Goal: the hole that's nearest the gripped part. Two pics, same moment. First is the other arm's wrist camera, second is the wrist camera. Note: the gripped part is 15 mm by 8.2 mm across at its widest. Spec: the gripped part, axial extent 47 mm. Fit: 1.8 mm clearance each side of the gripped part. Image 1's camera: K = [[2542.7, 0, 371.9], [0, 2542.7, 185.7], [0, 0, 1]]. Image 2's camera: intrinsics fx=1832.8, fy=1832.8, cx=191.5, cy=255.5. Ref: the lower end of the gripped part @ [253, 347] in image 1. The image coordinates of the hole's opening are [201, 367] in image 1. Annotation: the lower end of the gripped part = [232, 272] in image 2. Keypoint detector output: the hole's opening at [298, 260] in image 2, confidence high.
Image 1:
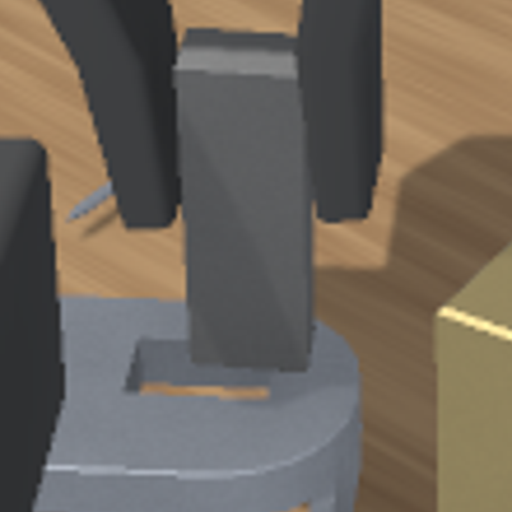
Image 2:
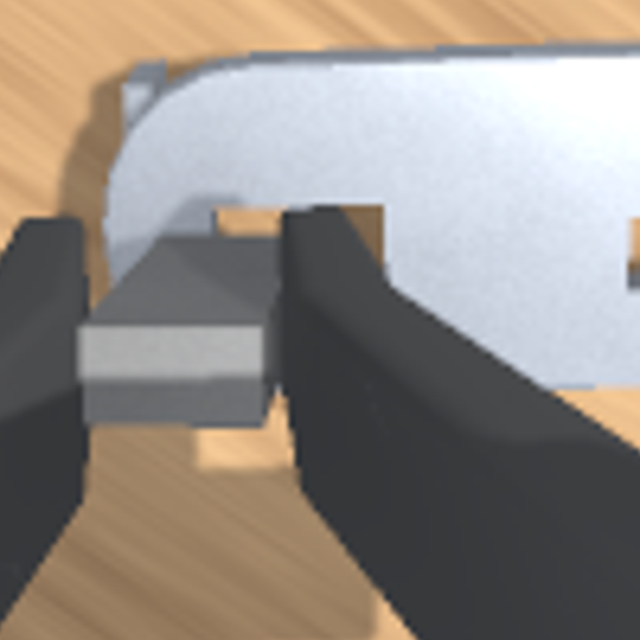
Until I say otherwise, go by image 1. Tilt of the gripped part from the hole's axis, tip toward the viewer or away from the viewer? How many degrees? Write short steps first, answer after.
If it were straight, the gripped part would be seen about 54° from end-on
It's seen about 47° from end-on
Its back end leans 54 - 47 = 7° toward the viewer, so its tip points away from the viewer
So: Away, 7°
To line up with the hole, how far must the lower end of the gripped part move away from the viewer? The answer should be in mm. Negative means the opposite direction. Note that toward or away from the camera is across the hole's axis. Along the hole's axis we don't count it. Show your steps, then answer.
Image 1: tip at [253, 347], hole at [201, 367]
Image 2: tip at [232, 272], hole at [298, 260]
Let g be the gap along the axis, d the offset away from image 1's camera, and s the offset to the right in image 1
s ≈ 6.8 mm
In image 1 it looks 2.1 mm out along the axis: 0.8 g + 0.6 d - 0.01 s = 2.1
In image 2 it looks 2.0 mm out along the axis: 0.28 g + 0.92 d + 0.29 s = 2.0
Solving: g = 3.5 mm, d = -1.0 mm
So: +1.0
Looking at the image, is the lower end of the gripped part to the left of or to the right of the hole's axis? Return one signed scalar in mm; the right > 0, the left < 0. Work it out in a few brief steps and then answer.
Tip at [253, 347], hole at [201, 367]
Gap along the axis ≈ 3.4 mm
Pushed straight in, it lands at [254, 369]
Its miss has a component of 53.0 px to the right
Scale that way ≈ 7.75 px/mm
Offset = 53.0 / 7.75 = 6.8 mm
So: +6.8
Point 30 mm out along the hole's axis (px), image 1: [187, 172]
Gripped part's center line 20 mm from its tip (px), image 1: [249, 229]
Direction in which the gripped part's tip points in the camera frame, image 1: [-0.01, 0.77, 0.64]
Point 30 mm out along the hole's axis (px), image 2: [290, 352]
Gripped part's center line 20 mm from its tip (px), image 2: [210, 310]
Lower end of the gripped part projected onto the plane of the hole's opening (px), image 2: [234, 263]
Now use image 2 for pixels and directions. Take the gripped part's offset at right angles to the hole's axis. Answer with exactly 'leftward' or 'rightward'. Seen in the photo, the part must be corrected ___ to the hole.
rightward
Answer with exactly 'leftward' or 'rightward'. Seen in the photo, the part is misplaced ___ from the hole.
leftward
